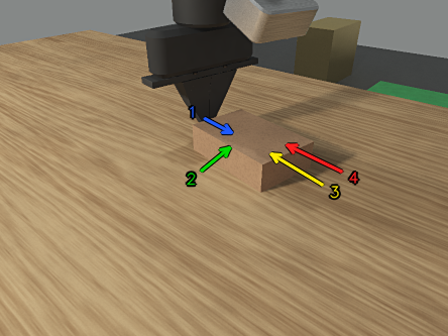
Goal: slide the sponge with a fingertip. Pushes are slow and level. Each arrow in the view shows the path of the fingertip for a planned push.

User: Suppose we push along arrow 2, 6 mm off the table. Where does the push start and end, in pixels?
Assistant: From (201, 170) to (229, 148)

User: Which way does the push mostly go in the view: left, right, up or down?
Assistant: right

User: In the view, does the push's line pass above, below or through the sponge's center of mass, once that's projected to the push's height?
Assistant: Above it

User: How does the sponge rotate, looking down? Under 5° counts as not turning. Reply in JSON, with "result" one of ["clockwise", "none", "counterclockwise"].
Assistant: {"result": "clockwise"}
